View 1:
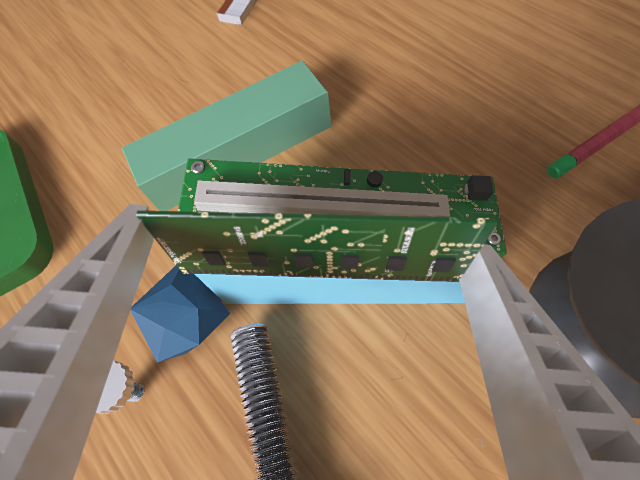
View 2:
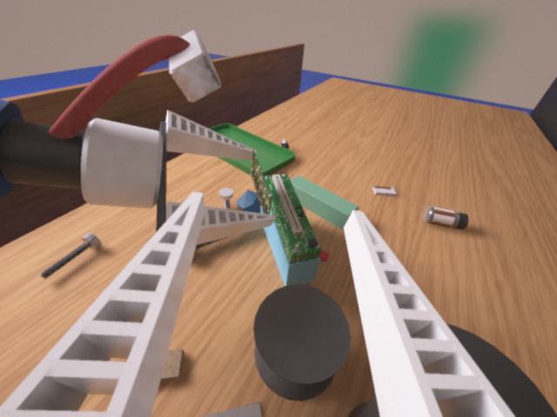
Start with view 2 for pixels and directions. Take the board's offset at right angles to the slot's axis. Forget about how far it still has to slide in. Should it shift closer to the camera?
No
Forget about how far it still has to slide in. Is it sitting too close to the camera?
Yes
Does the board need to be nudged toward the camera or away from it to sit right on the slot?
Away from it
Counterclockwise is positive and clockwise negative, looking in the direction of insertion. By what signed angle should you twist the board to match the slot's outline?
+1.5°
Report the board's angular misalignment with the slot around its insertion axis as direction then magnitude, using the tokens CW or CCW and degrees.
CW 1.5
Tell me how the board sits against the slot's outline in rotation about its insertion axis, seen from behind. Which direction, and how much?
Clockwise, 1.5 degrees
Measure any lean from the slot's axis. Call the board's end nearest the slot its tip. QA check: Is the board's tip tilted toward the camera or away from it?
The tip is tilted 7.1° toward the camera.
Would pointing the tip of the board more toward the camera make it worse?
Yes
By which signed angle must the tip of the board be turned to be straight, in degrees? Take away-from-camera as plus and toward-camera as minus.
+7.1°
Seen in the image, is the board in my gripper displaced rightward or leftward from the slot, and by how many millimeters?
Leftward, 35.2 mm
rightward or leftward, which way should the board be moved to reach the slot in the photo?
rightward
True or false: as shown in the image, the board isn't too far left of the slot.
False
